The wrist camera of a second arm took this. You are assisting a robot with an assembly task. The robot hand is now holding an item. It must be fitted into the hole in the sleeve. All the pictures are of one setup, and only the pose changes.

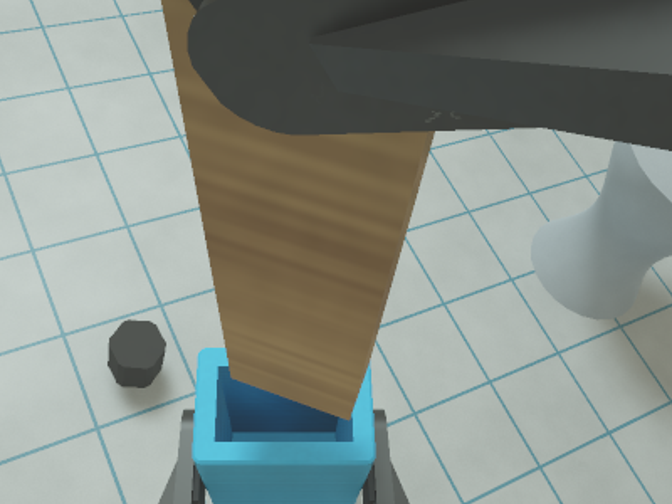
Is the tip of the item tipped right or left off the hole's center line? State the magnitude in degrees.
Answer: 0°
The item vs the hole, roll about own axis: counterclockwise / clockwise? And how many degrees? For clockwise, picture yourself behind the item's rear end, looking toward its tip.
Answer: 21° clockwise
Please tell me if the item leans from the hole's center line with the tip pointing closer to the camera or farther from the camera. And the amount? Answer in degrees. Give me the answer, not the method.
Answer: 0°
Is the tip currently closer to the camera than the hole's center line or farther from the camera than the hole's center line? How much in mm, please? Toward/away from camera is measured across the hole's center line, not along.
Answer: 0.6 mm farther

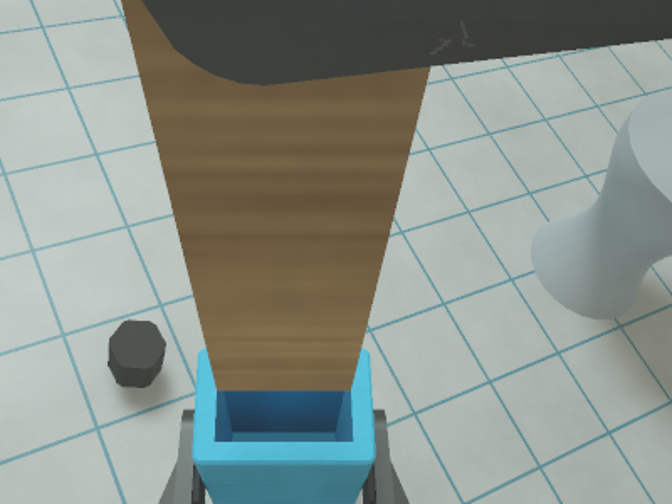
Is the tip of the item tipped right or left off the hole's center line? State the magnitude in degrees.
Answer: 0°
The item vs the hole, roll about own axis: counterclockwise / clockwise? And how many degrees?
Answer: 0°
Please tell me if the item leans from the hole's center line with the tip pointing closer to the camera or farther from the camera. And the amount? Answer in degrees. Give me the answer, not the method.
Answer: 0°
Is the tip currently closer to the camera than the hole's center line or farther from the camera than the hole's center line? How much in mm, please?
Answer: 0.1 mm closer

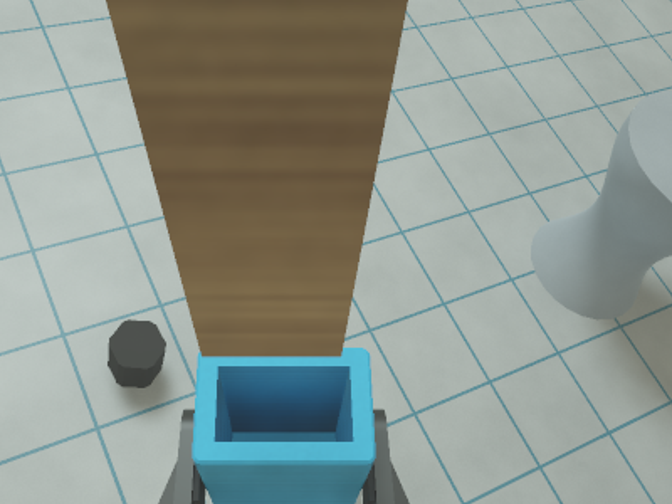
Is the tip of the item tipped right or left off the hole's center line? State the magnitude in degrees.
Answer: 0°
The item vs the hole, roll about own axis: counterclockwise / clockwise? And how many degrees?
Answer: 0°
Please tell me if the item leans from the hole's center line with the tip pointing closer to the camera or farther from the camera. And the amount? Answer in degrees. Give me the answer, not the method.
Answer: 0°
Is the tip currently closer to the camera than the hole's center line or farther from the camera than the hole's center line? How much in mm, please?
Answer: 2.3 mm farther

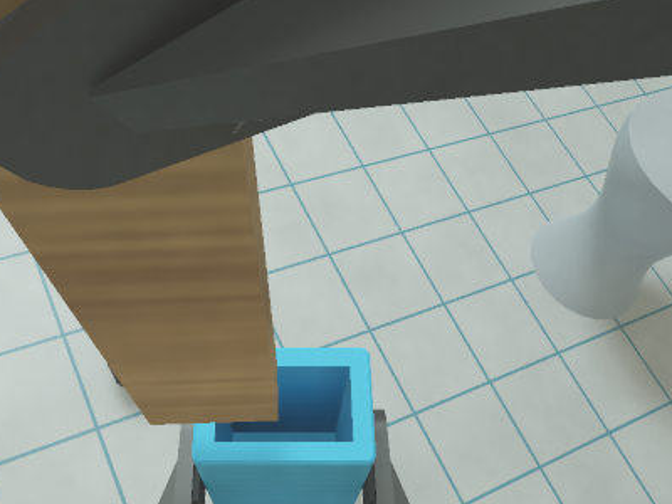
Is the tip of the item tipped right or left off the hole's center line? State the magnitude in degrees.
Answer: 2° right
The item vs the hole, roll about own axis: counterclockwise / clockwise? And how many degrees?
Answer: 2° counterclockwise
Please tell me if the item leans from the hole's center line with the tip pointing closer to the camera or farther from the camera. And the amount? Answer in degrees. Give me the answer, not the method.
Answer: 0°
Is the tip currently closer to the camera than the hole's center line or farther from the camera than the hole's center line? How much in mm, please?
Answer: 1.2 mm closer

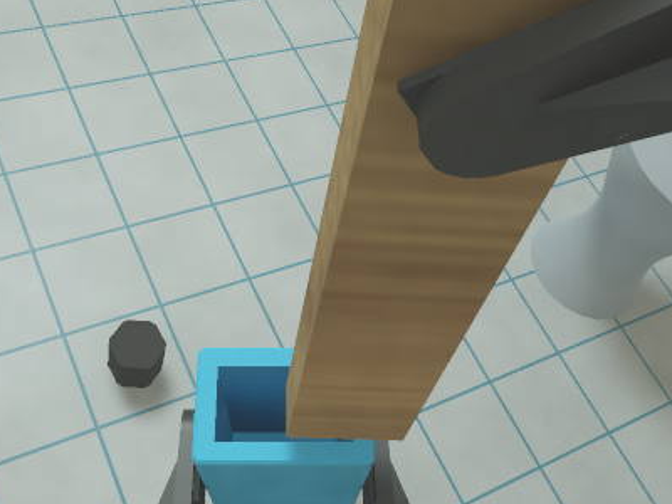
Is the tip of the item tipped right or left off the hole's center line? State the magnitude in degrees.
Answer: 4° left
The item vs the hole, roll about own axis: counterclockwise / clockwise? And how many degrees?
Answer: 0°
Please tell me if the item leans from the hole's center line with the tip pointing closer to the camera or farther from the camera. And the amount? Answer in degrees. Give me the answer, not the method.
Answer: 7° closer
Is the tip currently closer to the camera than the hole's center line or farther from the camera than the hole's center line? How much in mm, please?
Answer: 0.8 mm closer

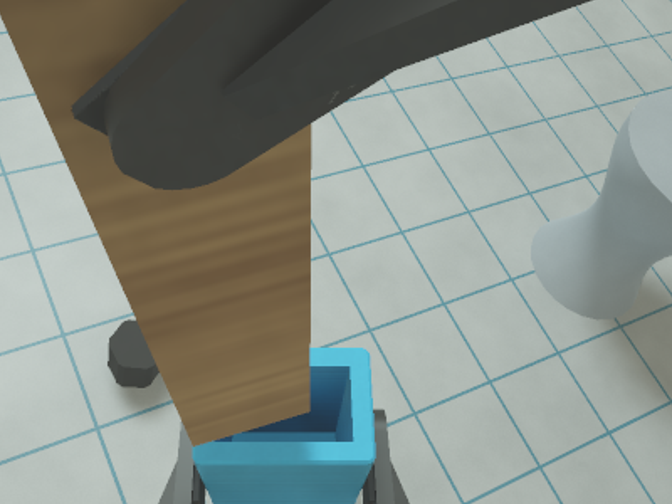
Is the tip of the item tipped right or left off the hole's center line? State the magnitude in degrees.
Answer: 1° right
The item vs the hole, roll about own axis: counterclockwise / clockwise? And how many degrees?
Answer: 17° counterclockwise
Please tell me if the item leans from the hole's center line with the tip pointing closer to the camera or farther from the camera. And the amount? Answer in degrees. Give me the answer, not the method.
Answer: 3° closer
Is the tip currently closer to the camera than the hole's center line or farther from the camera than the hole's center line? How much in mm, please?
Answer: 1.3 mm closer

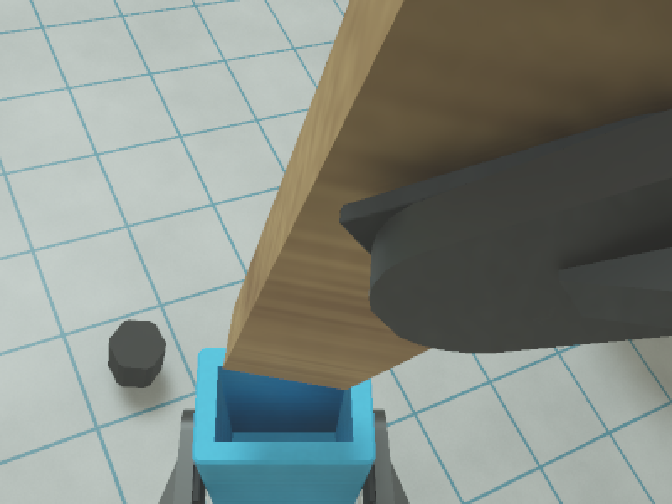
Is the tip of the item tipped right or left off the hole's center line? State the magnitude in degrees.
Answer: 9° left
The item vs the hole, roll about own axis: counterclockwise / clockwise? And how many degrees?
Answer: 8° clockwise
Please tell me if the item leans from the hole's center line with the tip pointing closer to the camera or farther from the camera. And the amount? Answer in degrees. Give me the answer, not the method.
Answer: 13° farther
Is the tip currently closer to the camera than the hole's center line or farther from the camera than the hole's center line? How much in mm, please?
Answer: 3.0 mm farther

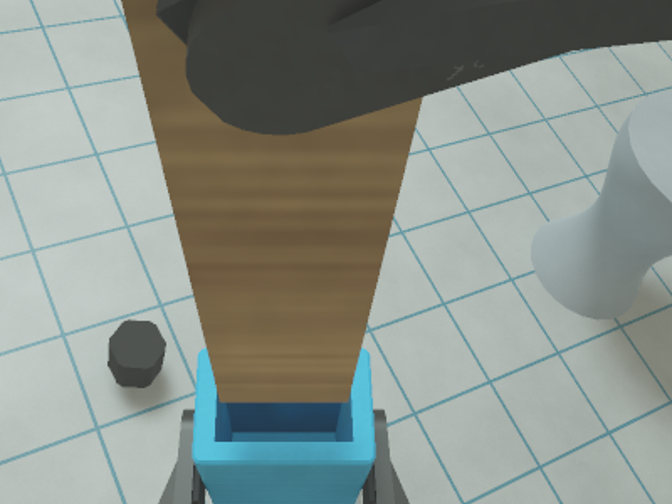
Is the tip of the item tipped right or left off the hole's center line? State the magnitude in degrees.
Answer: 0°
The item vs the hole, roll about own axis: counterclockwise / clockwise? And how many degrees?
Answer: 0°
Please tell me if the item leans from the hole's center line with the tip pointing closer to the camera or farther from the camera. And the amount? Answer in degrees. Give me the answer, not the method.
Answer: 0°
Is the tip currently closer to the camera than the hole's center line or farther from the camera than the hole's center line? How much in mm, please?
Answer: 0.0 mm
